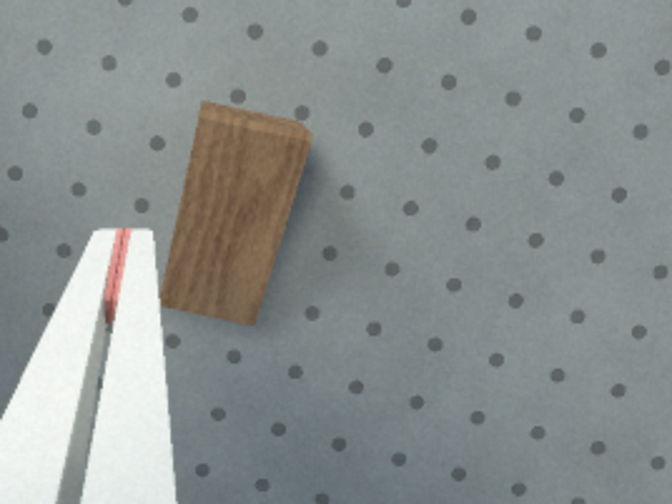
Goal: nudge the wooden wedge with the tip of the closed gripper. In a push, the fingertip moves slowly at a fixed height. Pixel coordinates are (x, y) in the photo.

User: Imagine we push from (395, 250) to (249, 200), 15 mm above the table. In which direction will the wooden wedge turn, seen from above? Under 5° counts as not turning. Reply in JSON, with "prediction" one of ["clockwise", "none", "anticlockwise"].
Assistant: {"prediction": "none"}
